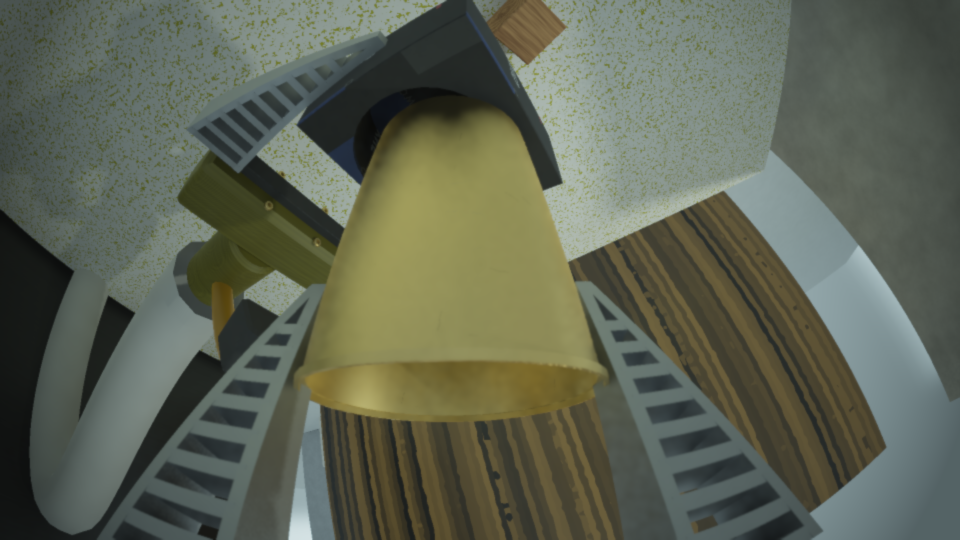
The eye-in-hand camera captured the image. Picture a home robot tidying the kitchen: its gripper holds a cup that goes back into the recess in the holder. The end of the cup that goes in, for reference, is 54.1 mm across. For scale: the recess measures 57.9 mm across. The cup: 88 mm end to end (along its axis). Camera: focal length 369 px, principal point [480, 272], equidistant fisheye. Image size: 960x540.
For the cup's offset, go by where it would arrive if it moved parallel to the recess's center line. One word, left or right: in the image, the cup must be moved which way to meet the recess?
left

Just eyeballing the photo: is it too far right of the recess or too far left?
It's too far right.

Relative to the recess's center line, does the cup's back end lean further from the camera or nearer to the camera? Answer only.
Further

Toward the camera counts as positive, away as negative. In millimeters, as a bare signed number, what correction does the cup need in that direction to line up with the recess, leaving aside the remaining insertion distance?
-2

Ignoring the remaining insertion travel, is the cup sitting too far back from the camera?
No.

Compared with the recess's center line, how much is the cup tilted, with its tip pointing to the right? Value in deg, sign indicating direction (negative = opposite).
-1
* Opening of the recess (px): [428, 154]
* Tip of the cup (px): [451, 156]
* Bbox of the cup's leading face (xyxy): [379, 96, 524, 203]
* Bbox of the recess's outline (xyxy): [353, 87, 504, 207]
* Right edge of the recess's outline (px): [503, 160]
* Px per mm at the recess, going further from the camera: 2.1
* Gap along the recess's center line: 2 mm
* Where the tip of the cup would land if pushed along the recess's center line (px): [451, 152]
